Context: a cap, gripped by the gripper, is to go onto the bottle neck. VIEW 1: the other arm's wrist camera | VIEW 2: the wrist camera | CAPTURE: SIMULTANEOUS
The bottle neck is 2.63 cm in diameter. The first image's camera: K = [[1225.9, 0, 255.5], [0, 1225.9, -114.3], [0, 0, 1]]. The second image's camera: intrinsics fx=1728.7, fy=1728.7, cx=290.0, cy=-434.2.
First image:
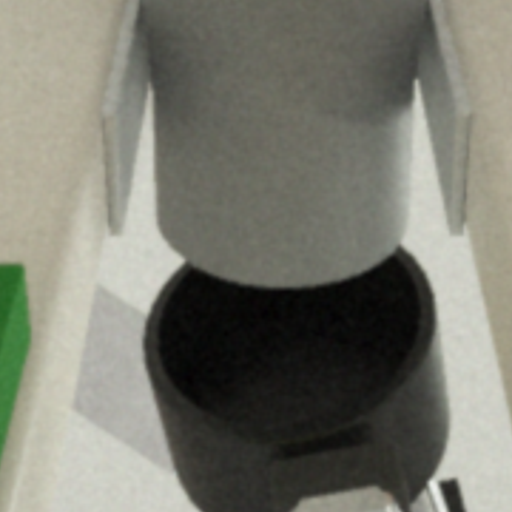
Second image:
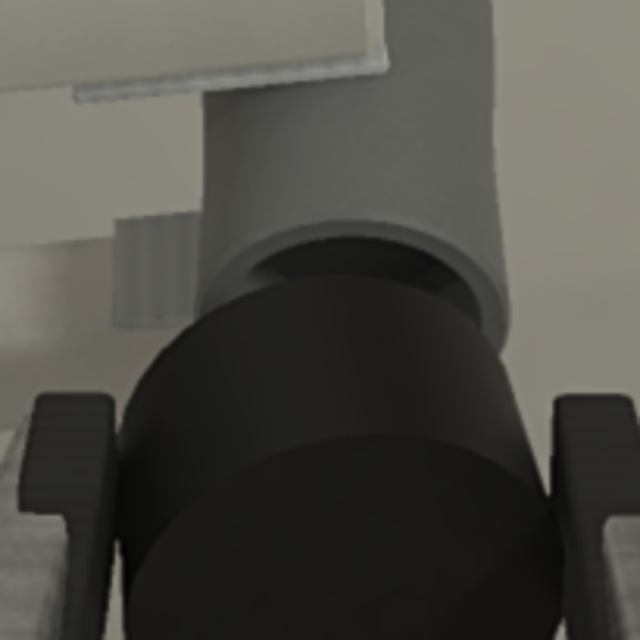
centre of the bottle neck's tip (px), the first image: [281, 213]
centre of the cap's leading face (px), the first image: [287, 315]
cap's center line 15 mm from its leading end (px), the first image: [308, 416]
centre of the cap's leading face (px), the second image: [317, 437]
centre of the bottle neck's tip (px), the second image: [351, 326]
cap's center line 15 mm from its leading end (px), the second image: [348, 609]
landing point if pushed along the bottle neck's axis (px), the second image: [317, 322]
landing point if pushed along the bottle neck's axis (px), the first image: [288, 229]
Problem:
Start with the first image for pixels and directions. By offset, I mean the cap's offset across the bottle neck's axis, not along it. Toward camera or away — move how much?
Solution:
3 mm away from the camera.
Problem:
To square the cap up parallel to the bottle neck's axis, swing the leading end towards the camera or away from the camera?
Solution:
away
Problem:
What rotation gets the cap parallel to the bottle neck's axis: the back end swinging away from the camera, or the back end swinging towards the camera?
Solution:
towards
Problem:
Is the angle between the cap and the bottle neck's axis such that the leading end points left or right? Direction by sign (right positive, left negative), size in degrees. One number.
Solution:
-9
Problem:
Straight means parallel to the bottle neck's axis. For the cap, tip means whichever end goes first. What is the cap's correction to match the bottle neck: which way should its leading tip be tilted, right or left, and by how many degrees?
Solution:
Right, 9 degrees
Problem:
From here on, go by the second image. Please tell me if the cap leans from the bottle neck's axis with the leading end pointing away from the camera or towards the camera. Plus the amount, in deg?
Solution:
away, 10°
